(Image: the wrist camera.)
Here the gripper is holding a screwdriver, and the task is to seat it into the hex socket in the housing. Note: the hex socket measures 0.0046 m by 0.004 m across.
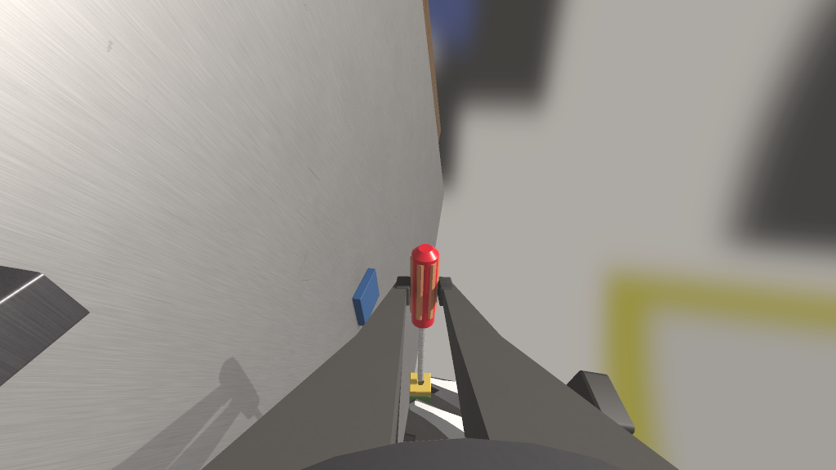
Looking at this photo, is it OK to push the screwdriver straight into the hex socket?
Yes. It's lined up and straight, so slide it straight in.
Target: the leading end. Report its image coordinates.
(420, 379)
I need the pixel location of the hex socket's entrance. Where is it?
(420, 381)
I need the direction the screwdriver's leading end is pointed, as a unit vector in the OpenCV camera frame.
[-0.02, 0.82, 0.57]
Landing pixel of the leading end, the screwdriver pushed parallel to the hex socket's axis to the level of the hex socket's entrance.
(420, 381)
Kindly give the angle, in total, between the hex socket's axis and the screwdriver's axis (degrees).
0.0°
